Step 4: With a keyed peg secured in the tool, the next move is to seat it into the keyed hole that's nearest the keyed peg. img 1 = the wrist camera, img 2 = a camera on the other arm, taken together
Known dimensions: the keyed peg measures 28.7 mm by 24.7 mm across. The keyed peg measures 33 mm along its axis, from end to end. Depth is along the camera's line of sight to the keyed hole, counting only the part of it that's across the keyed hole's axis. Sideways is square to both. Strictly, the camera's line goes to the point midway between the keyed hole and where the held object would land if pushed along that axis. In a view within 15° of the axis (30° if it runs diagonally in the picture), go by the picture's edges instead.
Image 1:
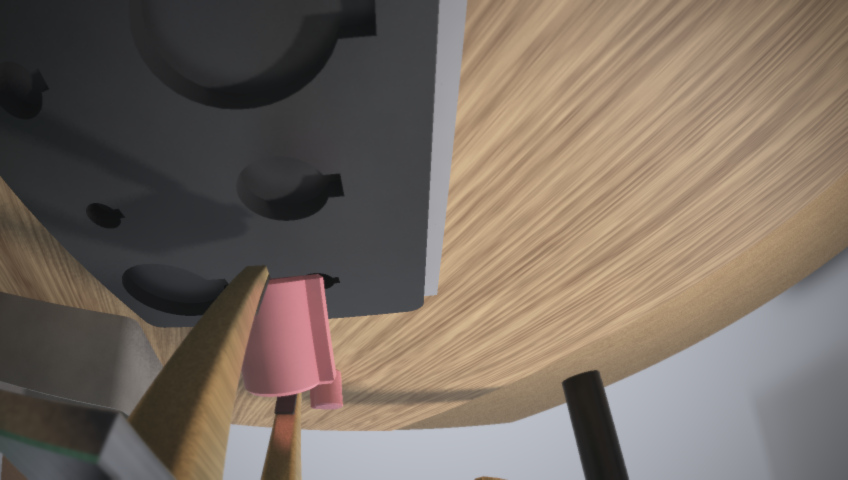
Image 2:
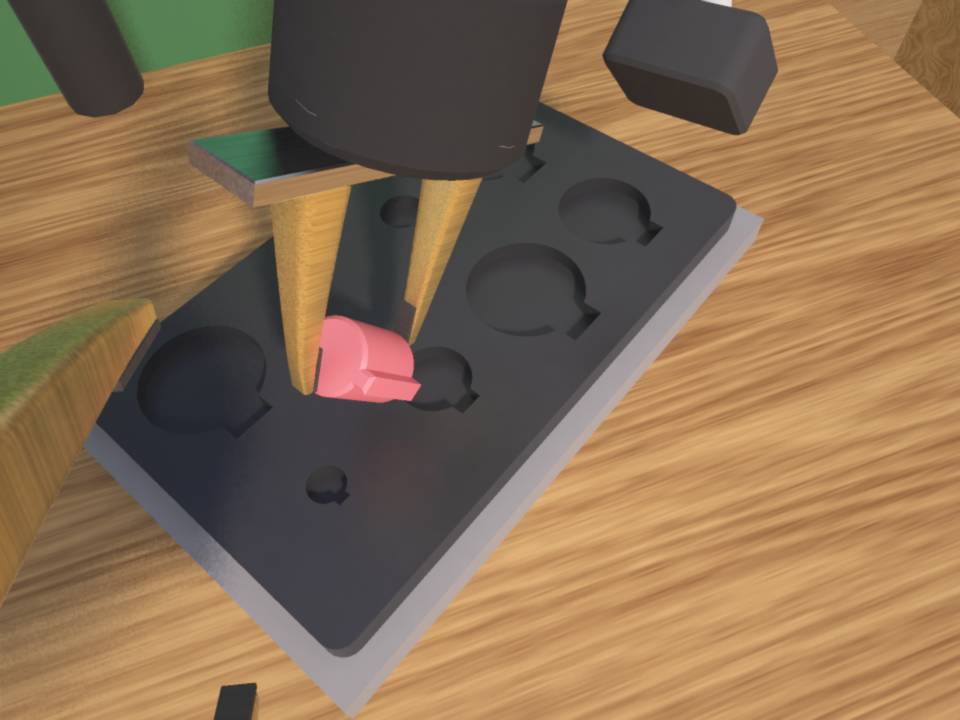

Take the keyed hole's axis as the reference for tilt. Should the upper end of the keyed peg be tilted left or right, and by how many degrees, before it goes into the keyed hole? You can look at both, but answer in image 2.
Right, 25 degrees

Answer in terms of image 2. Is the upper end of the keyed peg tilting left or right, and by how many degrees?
Left, 25 degrees

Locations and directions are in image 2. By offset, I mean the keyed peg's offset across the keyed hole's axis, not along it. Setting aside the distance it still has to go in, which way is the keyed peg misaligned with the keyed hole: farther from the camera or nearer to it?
Nearer

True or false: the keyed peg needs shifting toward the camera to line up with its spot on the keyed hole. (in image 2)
False

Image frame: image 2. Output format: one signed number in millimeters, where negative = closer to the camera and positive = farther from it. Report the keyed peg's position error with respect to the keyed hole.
-3.7

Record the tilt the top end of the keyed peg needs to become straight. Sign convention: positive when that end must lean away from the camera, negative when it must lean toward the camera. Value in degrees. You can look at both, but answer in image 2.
22°

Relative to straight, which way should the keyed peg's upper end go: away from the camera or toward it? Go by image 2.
Its upper end should go away from the camera.

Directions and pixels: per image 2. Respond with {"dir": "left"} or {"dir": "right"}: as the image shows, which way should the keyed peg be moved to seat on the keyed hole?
{"dir": "right"}
